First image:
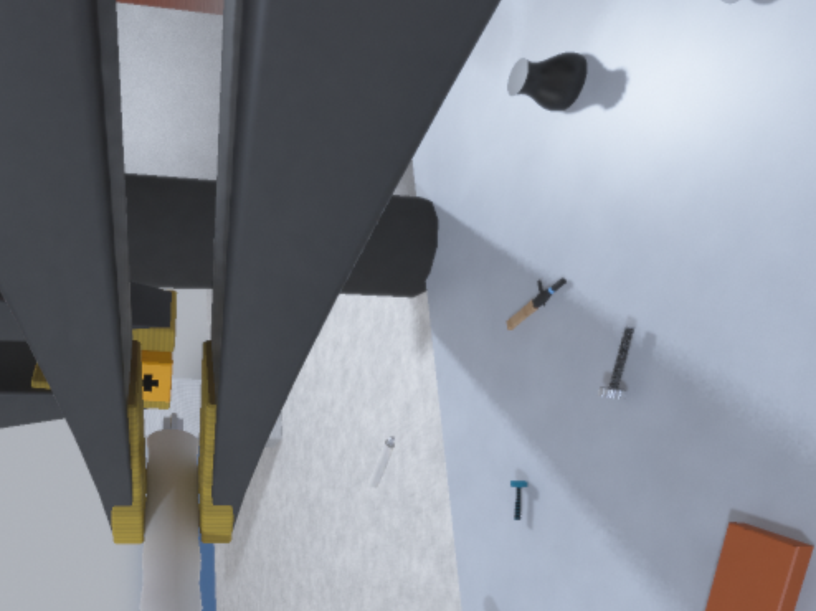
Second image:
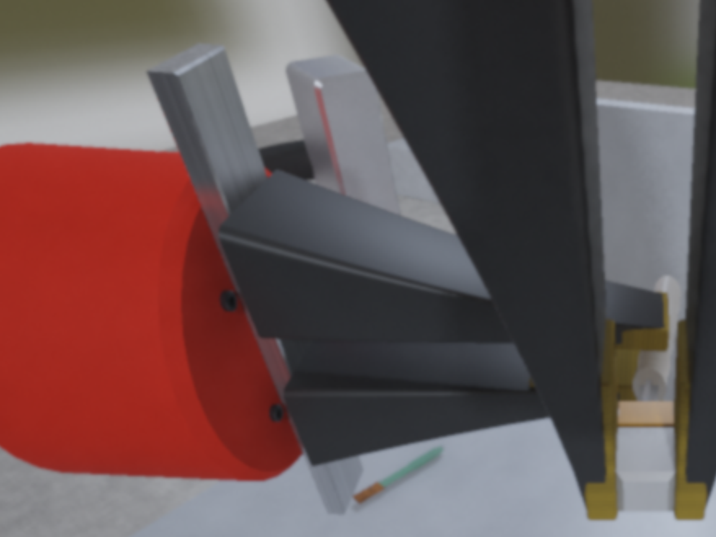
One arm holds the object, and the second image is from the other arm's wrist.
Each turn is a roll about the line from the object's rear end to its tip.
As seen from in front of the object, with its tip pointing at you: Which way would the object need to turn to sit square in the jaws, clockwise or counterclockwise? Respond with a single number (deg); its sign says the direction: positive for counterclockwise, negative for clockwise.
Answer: -8.1

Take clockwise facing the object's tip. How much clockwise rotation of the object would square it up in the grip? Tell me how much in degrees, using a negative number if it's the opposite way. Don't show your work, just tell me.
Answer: 8.1
